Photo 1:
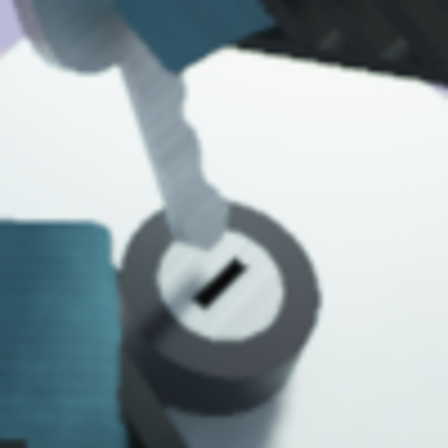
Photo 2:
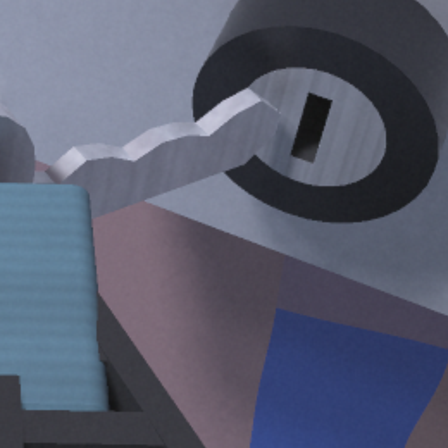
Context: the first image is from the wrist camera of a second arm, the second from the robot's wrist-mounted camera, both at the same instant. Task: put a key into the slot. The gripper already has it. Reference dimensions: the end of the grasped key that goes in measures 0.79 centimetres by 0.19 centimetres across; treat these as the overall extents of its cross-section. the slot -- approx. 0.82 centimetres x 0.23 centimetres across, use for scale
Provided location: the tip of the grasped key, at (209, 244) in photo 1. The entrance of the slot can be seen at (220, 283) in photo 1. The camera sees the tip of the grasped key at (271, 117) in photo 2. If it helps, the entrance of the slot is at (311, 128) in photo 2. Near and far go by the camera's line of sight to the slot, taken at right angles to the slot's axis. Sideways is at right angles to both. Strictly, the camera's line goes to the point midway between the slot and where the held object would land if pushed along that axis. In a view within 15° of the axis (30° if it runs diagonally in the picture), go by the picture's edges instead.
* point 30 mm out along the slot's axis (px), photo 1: (281, 136)
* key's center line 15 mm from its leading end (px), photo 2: (139, 162)
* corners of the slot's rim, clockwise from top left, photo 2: (308, 91), (333, 100), (313, 163), (290, 155)
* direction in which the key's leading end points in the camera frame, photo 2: [0.87, -0.24, 0.43]
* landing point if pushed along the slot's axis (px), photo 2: (278, 102)
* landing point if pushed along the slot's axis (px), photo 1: (205, 255)
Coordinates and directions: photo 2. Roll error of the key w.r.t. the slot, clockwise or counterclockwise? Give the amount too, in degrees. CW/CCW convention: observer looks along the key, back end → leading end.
1° counterclockwise
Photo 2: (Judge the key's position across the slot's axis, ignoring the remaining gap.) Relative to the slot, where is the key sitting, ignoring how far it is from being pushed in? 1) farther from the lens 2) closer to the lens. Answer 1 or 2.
2
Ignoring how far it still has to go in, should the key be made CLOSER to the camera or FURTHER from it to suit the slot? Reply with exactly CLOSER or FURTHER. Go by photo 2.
FURTHER
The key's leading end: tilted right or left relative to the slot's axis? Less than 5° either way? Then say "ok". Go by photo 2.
right
